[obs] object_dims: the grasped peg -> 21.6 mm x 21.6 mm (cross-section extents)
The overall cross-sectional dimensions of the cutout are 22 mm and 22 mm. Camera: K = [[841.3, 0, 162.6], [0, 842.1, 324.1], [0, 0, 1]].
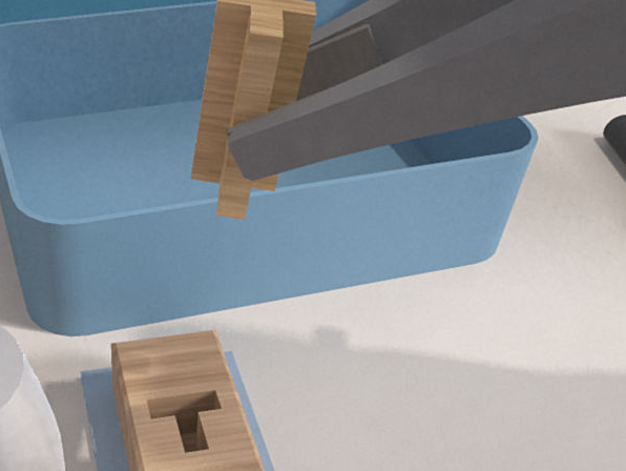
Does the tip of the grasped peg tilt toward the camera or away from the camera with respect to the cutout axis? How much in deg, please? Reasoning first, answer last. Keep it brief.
Tip at x=232, y=192
30 mm back along its center line: x=253, y=81
If it were straight, that would be at x=242, y=82
The difference has a component of 2.0 px away from the camera
At about 2.16 px/mm, that's 2.0 / 2.16 = 0.9 mm
Its upper end leans asin(0.9 / 30) = 2° that way, so its tip points toward the camera
So: Toward, 2 degrees
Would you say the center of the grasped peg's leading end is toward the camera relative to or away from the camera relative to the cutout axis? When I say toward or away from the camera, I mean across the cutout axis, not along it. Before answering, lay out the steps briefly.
Tip at x=232, y=192, cutout at x=188, y=422
Gap along the axis ≈ 74.1 mm
Pushed straight in, it lands at x=214, y=390
Its miss has a component of 34.1 px away from the camera
Scale that way ≈ 2.5 px/mm
Offset = 34.1 / 2.5 = 13.6 mm
So: Away
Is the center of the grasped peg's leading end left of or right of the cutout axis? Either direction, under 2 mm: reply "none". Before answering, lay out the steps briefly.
Tip at x=232, y=192, cutout at x=188, y=422
Gap along the axis ≈ 74.1 mm
Pushed straight in, it lands at x=214, y=390
Its miss has a component of 22.9 px right
Scale that way ≈ 3.28 px/mm
Offset = 22.9 / 3.28 = 7.0 mm
So: Right
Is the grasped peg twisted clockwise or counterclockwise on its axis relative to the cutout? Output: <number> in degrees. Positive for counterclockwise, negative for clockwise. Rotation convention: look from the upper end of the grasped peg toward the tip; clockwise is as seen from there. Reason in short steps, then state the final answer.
Across its tip, its midline runs from x=189, y=186 to x=274, y=199
Matched to the cutout, that would run from x=190, y=193 to x=273, y=191
So it's rolled about 17° clockwise
So: -17
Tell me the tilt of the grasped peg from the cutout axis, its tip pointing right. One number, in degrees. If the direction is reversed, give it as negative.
-5
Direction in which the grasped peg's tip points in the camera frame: [-0.11, 0.73, 0.68]
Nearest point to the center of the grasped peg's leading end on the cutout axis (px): x=201, y=224
